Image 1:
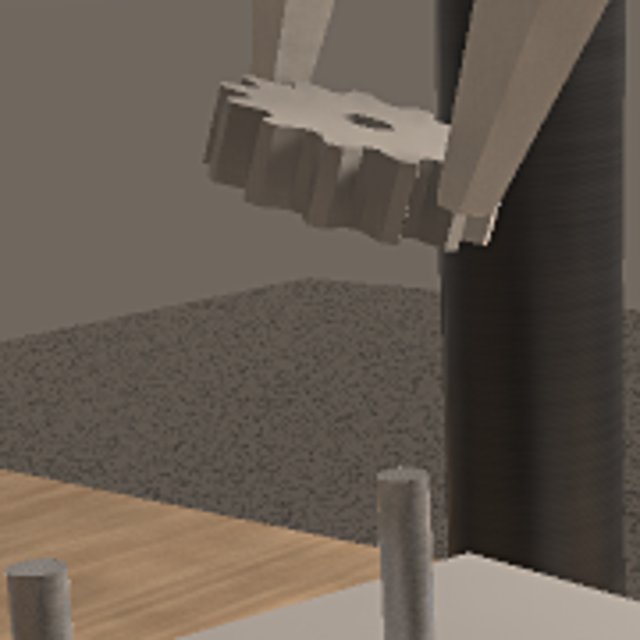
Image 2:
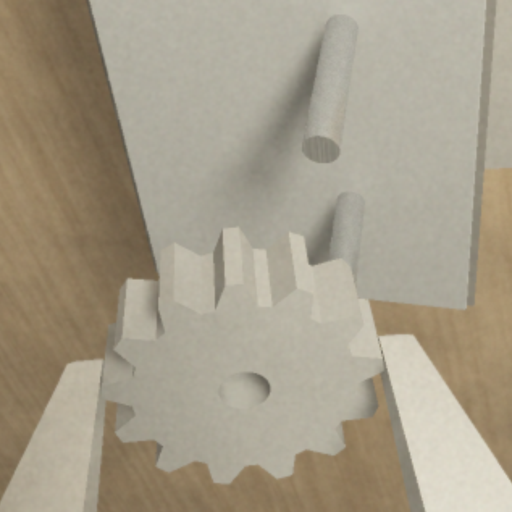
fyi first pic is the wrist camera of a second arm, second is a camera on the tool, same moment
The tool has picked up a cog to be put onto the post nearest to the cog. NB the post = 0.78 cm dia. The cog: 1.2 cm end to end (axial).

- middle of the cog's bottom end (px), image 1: [348, 198]
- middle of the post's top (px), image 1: [402, 474]
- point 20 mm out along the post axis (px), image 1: [395, 341]
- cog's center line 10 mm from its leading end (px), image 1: [364, 133]
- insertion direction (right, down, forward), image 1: [0.04, 0.98, 0.21]
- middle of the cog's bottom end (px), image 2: [240, 329]
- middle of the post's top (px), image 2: [320, 149]
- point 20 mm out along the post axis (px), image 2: [306, 230]
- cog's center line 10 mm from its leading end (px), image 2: [244, 380]
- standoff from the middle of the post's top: 40.5 mm
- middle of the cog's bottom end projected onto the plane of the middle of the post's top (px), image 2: [280, 150]
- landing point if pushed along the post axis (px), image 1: [362, 466]

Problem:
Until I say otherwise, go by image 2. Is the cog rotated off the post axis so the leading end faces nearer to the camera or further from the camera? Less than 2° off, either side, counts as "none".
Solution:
further

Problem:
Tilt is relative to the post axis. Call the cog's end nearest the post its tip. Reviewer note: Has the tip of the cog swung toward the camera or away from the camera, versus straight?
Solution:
The tip has swung 12° away from the camera.

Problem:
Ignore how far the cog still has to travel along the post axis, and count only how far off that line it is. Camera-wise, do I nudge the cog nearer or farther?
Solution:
nearer

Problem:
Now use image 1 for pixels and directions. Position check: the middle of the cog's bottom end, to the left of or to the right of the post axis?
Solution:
left

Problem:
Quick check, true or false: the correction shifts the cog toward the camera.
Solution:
True

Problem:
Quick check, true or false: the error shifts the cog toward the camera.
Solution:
False
